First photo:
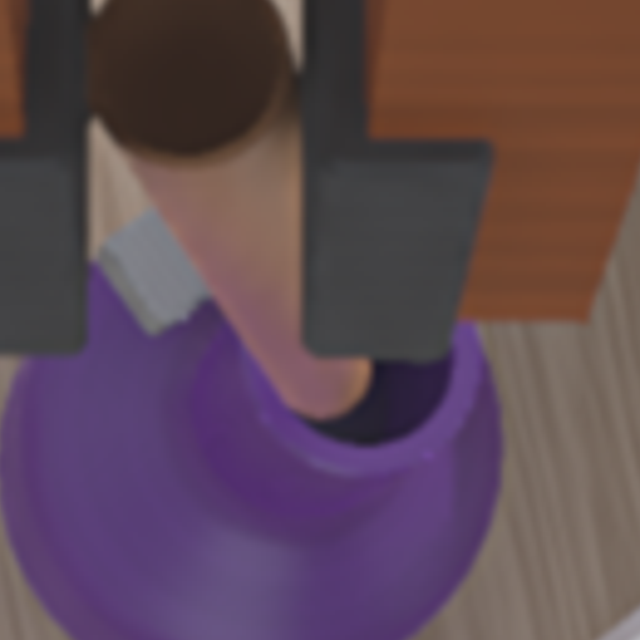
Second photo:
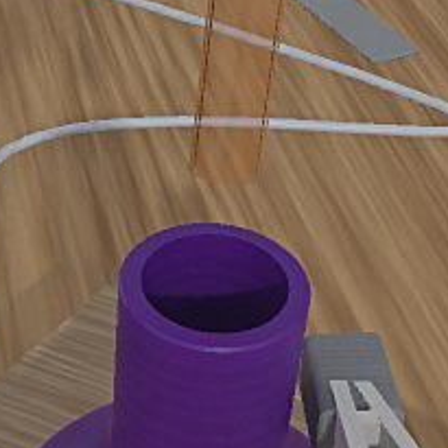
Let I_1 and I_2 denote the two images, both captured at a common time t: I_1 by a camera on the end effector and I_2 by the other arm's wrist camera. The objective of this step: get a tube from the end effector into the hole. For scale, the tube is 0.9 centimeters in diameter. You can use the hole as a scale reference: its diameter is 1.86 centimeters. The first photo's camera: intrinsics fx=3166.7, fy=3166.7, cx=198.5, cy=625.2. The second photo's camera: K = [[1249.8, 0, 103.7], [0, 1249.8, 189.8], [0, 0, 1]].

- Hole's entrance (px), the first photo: [363, 354]
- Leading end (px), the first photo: [320, 369]
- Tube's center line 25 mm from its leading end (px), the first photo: [310, 347]
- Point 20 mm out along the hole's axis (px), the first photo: [410, 313]
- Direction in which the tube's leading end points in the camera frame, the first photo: [0.07, 0.00, 1.00]
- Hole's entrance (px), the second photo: [214, 281]
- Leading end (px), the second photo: [224, 171]
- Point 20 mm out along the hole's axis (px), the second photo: [228, 151]
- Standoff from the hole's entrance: 11 mm
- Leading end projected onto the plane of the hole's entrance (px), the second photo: [217, 242]
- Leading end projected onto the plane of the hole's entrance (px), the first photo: [296, 391]

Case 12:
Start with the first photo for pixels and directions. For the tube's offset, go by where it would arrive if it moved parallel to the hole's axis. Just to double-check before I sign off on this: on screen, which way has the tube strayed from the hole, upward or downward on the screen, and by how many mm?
Downward, 4 mm

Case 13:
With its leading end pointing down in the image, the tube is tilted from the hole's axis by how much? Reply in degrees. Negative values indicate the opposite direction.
-6

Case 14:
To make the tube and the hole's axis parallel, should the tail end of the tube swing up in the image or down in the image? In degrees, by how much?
6° up

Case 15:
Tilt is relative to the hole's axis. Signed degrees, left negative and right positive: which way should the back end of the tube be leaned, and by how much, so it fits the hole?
+14°

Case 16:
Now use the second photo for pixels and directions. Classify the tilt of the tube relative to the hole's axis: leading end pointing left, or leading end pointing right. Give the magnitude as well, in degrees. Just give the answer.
1° left

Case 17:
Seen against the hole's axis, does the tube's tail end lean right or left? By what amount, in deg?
1° right
